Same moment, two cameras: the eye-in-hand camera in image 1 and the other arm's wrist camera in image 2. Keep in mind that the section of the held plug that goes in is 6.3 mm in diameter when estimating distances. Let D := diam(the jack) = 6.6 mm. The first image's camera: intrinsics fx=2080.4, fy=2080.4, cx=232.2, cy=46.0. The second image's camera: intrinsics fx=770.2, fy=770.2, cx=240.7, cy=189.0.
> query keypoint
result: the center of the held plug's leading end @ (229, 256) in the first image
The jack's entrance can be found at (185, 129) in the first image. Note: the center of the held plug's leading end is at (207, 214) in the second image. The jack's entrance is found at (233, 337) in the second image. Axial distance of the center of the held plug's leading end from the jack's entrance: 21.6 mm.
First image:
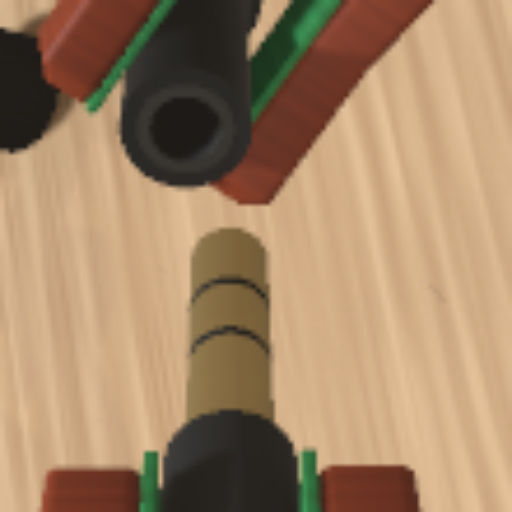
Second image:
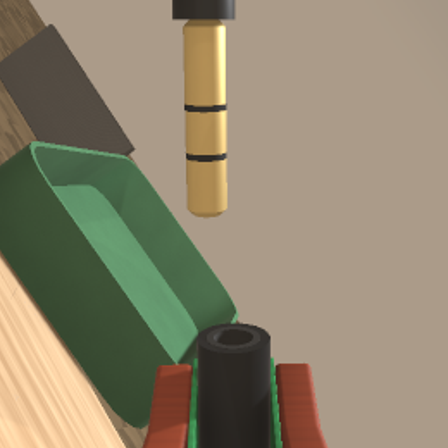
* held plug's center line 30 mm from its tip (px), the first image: (230, 467)
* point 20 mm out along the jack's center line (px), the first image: (182, 233)
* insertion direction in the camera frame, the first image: [-0.01, -0.40, 0.92]
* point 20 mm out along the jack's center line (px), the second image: (232, 221)
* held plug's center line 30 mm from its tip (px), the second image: (203, 19)
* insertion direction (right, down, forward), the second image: [0.01, 0.97, 0.22]
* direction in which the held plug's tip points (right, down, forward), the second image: [0.01, 0.98, 0.22]
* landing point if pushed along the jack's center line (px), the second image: (209, 340)
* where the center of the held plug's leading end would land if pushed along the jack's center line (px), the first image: (228, 141)

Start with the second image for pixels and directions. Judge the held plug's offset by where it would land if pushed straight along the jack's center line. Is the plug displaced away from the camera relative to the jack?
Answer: No

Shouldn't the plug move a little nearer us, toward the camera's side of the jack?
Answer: No

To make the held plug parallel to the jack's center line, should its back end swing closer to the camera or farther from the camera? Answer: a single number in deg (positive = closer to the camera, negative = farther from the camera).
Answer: 0.1
